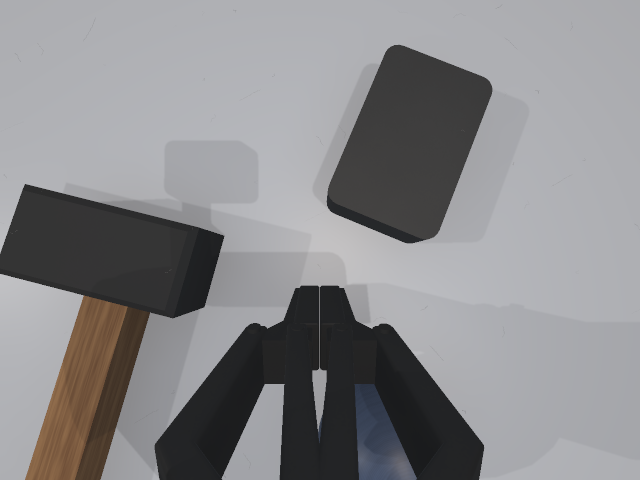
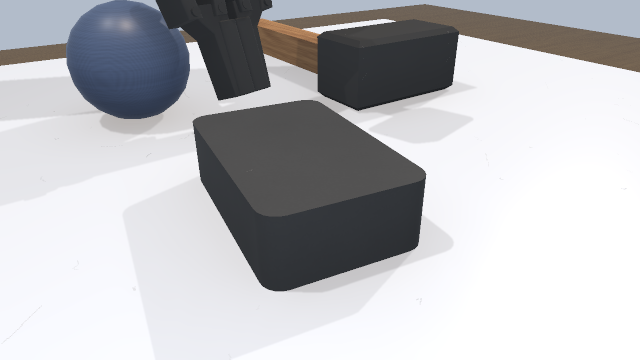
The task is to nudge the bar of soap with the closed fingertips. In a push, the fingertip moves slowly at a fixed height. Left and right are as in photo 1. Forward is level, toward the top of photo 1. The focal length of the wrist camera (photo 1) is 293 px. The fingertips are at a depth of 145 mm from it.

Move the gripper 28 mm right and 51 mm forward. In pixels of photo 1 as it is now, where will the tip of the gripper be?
(375, 201)

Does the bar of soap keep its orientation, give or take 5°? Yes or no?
Yes
